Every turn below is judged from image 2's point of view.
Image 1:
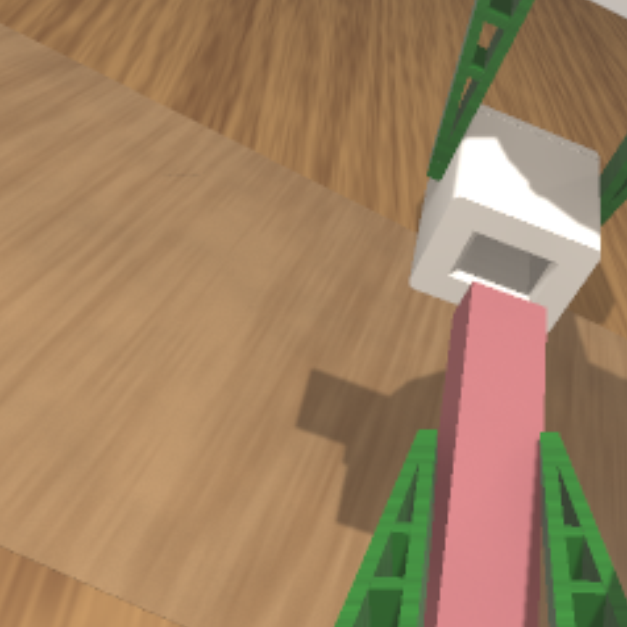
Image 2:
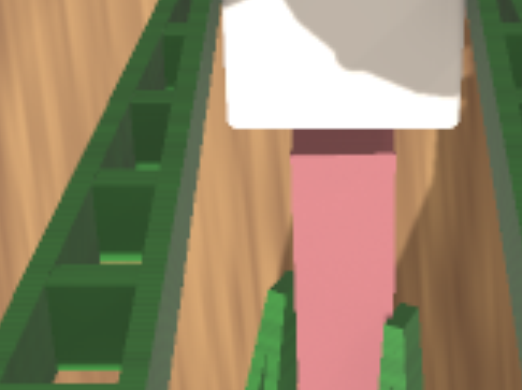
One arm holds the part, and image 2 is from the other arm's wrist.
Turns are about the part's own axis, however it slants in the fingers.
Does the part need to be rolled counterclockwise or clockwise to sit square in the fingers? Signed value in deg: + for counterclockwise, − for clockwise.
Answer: -23
